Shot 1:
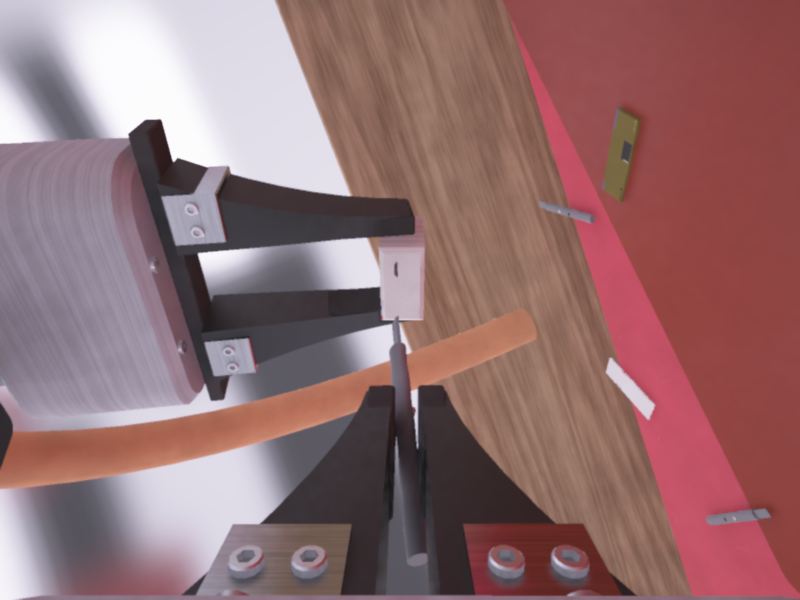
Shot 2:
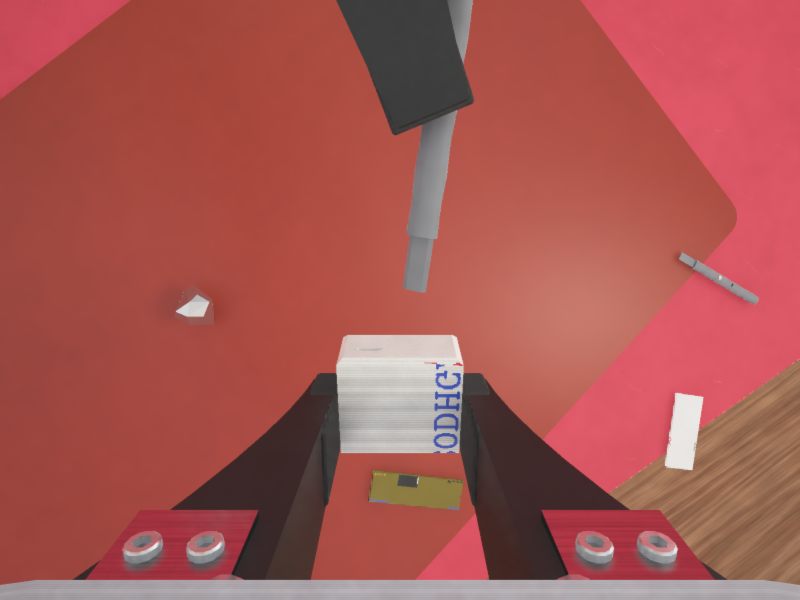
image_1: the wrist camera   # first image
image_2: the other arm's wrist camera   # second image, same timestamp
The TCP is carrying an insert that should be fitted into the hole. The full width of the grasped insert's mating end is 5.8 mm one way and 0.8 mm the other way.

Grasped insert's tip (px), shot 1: x=394, y=321
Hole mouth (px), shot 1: x=396, y=269
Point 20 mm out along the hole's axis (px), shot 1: x=395, y=301
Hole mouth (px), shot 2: x=370, y=349
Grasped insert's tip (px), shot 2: x=413, y=290
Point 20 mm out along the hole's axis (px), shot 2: x=368, y=273
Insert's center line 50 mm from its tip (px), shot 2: x=446, y=63
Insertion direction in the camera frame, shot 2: [0.00, 0.93, 0.36]
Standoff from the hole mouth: 15.9 mm
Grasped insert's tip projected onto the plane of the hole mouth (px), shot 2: x=412, y=350
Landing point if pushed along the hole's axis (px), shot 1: x=395, y=295
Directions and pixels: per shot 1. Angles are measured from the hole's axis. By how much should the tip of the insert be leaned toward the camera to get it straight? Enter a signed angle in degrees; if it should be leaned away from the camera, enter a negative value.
-7.4°
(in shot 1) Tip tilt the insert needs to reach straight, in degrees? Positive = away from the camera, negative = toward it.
+7.4°
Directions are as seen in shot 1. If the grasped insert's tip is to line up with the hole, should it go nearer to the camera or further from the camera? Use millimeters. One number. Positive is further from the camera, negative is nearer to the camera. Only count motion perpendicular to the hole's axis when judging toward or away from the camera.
-10.8
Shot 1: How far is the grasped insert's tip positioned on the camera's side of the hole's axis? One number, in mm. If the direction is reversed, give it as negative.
-10.8
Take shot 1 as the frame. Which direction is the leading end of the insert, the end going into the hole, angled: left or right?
left
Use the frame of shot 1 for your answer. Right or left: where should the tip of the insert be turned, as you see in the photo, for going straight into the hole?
right
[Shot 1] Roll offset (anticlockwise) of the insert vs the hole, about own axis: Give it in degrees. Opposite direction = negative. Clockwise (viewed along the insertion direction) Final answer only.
-19.9
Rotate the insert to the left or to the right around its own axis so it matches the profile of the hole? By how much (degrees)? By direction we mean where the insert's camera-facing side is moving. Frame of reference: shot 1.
Left, 19.9°
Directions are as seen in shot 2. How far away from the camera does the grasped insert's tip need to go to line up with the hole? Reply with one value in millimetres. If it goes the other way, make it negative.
0.7
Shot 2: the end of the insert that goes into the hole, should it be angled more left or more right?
right
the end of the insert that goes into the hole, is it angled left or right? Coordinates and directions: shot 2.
left
